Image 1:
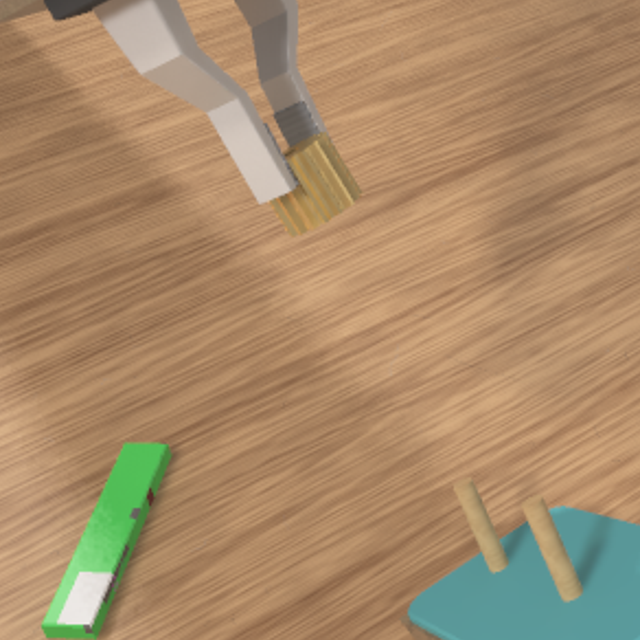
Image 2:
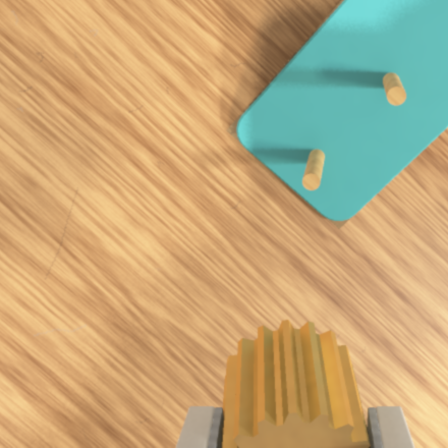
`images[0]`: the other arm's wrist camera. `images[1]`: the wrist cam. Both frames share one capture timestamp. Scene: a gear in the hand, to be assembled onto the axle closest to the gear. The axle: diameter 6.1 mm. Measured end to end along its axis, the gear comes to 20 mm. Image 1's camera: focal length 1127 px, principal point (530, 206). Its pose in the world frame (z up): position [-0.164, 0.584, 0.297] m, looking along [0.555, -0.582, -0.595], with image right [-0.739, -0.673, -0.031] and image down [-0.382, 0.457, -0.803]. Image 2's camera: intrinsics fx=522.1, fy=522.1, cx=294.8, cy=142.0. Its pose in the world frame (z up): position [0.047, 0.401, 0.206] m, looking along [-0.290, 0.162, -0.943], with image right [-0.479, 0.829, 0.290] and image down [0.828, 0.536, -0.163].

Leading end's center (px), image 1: (326, 213)
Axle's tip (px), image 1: (462, 483)
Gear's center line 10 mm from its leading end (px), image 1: (307, 183)
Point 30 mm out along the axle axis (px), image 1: (422, 391)
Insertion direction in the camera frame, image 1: [0.39, 0.91, 0.12]
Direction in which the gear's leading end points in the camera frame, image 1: [0.48, 0.84, 0.26]
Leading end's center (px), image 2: (289, 372)
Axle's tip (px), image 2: (311, 182)
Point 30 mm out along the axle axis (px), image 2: (302, 219)
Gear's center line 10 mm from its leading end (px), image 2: (292, 417)
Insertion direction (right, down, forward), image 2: [0.11, -0.29, 0.95]
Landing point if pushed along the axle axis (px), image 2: (320, 191)
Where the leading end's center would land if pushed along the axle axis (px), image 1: (449, 490)

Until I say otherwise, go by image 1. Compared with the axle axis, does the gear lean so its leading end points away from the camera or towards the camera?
Away

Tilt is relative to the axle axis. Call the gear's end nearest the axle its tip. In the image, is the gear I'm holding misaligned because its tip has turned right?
Yes
